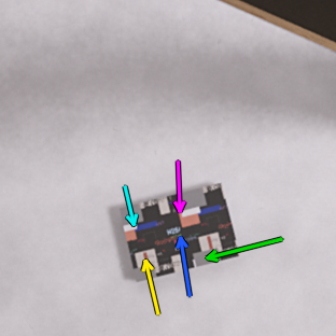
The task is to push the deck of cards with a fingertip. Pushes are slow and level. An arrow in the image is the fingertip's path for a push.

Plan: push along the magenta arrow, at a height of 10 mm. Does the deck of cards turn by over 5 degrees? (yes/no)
no
